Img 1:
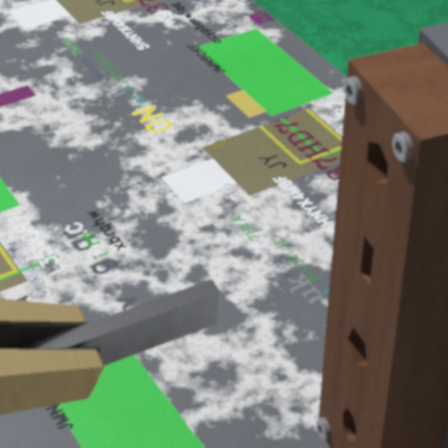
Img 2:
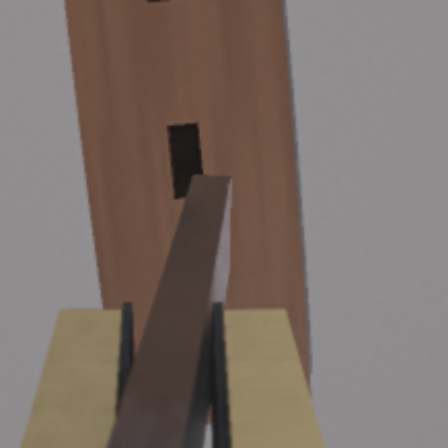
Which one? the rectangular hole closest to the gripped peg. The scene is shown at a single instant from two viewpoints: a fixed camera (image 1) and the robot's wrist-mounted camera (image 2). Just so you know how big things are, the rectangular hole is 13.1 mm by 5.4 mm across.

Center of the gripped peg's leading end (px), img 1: (215, 301)
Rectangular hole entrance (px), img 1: (366, 260)
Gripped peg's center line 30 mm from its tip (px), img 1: (108, 340)
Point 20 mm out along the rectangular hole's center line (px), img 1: (298, 280)
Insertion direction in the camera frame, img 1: [0.92, -0.23, 0.31]
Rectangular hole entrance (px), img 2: (186, 161)
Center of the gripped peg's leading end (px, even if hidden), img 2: (211, 220)
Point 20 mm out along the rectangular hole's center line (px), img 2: (186, 195)
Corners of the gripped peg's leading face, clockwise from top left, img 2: (197, 177), (227, 178), (226, 263), (196, 262)
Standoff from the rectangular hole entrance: 41.6 mm
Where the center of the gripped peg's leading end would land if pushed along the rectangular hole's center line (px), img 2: (205, 143)
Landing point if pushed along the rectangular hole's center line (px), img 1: (359, 260)
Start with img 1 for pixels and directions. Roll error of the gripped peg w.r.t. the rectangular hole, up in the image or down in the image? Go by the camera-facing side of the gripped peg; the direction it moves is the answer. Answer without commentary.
Down
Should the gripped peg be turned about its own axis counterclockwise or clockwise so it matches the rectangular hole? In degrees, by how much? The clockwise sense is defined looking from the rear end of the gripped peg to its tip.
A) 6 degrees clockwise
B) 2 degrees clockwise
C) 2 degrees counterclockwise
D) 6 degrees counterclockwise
D
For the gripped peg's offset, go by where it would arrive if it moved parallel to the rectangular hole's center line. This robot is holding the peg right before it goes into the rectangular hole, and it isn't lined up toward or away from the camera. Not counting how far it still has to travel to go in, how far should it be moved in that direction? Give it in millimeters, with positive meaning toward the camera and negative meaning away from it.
+4.4 mm
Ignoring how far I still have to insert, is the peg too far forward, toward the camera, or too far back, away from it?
It's too far back.
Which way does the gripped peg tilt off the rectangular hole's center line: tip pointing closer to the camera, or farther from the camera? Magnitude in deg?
Farther, 4 degrees
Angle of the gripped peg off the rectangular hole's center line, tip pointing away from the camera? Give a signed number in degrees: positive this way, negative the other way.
4
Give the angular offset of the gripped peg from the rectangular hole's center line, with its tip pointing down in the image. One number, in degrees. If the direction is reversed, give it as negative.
-4
